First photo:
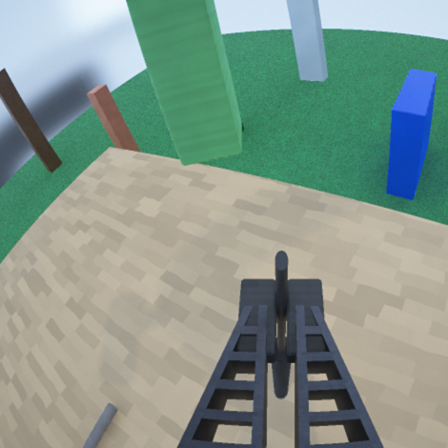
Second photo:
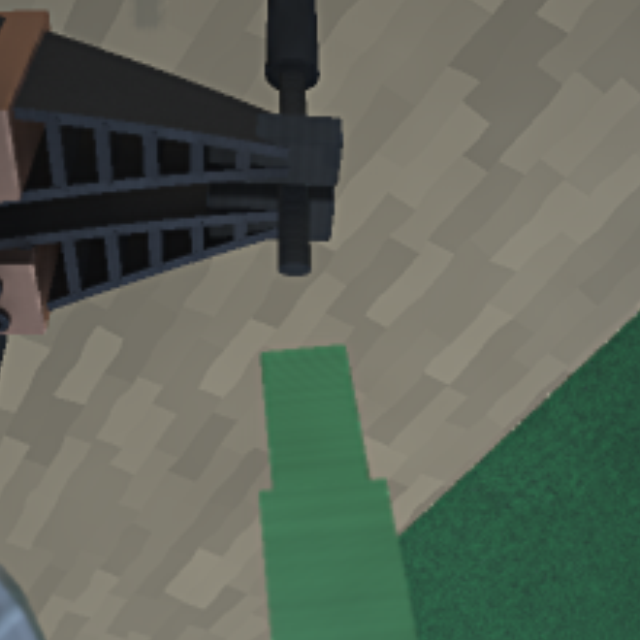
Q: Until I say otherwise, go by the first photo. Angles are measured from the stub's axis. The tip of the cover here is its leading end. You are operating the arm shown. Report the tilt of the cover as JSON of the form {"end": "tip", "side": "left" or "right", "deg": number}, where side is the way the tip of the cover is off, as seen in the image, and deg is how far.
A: {"end": "tip", "side": "right", "deg": 7}
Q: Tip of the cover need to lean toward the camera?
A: No
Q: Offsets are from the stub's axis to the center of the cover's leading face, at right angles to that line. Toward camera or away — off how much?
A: 1.5 mm away from the camera.
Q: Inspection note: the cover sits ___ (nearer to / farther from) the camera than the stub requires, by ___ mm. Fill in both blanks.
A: Farther from, 1.5 mm
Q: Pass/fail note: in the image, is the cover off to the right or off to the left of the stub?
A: Off to the left
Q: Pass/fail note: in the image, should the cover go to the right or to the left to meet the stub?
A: To the right
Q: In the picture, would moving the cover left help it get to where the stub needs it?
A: No
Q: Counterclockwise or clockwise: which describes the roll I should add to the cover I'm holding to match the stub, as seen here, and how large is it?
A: Clockwise, 6°.
